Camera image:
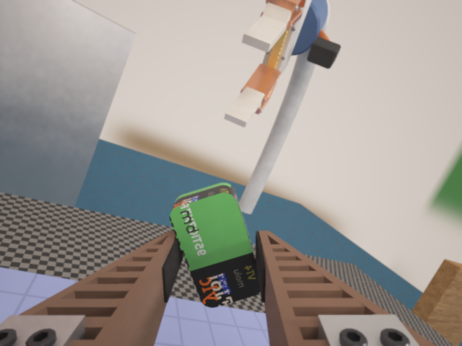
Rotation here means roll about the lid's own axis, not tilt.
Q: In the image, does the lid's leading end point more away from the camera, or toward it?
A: Away
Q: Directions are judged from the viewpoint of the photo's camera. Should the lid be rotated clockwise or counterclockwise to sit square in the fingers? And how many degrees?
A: Clockwise, 16 degrees
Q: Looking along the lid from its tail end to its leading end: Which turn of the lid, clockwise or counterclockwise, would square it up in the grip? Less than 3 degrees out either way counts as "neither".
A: Clockwise
